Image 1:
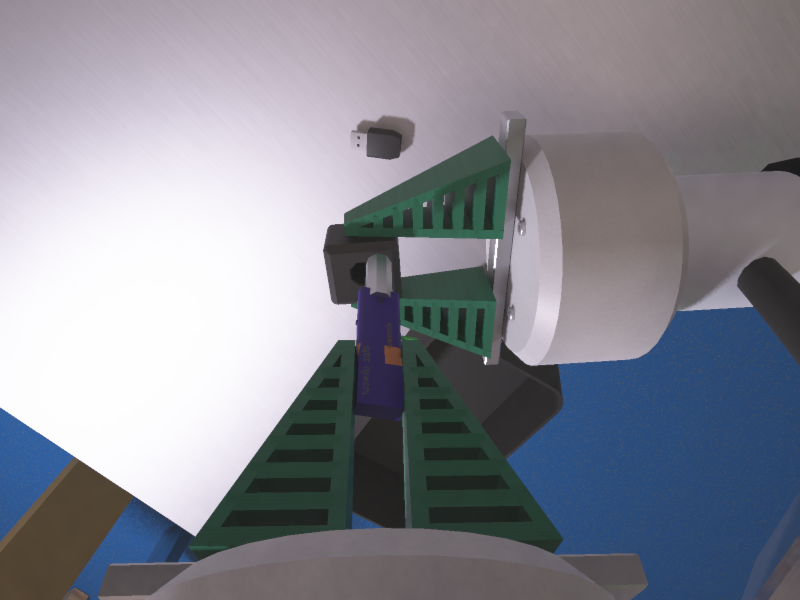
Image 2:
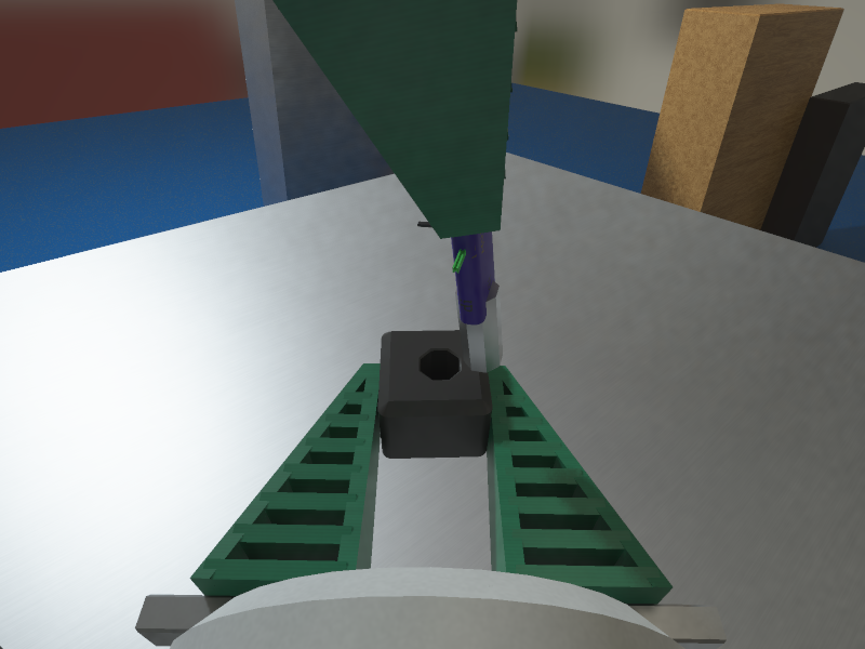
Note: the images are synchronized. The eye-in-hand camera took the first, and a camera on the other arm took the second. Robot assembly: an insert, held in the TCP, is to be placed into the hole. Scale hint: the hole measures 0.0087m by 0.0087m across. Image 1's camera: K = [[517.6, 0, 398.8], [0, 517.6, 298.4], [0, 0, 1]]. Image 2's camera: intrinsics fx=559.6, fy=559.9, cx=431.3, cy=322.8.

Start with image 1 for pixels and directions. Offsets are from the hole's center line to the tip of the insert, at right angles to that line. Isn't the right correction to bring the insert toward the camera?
No
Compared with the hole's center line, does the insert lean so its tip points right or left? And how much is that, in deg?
left, 0.7°
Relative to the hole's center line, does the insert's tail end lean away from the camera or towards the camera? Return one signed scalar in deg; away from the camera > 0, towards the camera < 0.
7.3
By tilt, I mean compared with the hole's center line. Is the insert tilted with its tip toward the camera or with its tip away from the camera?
It's tilted 7.3° with its tip toward the camera.
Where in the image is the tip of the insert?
(378, 263)
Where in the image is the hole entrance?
(363, 274)
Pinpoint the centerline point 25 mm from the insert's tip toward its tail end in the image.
(378, 316)
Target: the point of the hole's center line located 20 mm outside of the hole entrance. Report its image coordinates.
(361, 307)
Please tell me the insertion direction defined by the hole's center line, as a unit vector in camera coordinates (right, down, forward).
[-0.03, -0.56, 0.83]
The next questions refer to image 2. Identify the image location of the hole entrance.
(440, 363)
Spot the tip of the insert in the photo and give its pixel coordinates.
(483, 358)
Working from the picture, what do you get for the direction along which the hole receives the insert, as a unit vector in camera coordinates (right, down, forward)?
[-0.01, 0.72, 0.70]
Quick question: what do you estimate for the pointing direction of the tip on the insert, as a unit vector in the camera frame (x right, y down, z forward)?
[0.12, 0.71, 0.69]
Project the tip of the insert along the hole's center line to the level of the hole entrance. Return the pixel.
(480, 383)
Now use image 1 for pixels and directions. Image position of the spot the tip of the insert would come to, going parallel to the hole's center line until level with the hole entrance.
(378, 251)
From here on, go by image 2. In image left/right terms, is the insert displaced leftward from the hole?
No
